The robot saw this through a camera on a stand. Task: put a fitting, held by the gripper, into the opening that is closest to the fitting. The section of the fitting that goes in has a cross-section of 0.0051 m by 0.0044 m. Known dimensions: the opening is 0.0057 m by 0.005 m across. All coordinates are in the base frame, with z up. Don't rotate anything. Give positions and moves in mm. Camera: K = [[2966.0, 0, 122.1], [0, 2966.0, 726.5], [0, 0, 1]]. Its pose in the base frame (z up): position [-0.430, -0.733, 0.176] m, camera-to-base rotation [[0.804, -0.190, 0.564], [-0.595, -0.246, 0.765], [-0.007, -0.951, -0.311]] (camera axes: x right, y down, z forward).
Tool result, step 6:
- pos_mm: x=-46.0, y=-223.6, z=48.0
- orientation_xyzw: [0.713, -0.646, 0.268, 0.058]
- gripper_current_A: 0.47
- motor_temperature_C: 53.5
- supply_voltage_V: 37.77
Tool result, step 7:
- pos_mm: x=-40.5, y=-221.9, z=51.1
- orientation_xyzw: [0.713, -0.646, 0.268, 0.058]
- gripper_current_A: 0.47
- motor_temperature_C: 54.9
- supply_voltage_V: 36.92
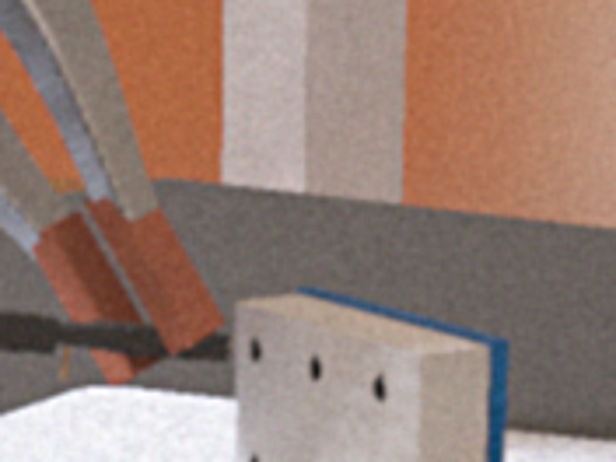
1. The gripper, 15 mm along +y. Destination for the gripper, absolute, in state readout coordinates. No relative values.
x=-40.5, y=-206.9, z=51.1
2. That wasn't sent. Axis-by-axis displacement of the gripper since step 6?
x=5.5, y=1.7, z=3.1
